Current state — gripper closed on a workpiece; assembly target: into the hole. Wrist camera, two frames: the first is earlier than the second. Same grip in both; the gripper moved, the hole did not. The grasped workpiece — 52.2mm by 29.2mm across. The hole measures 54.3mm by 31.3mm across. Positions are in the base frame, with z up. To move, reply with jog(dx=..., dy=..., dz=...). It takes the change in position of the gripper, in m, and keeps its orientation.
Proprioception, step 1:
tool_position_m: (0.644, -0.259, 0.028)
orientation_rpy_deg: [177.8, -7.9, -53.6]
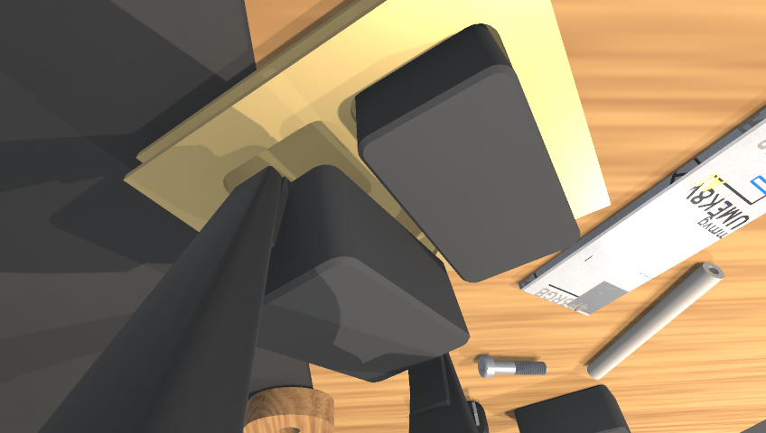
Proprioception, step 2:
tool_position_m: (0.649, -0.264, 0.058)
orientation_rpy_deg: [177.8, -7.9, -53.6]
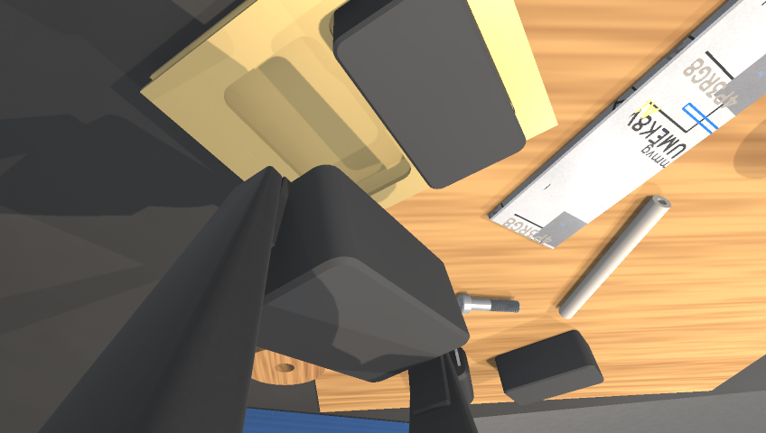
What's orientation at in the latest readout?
[177.8, -7.9, -53.6]
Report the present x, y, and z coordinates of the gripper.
(0.649, -0.264, 0.058)
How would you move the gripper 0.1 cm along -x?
jog(dx=-0.001, dy=0.000, dz=0.000)
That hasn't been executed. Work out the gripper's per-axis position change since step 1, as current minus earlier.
(0.005, -0.005, 0.030)
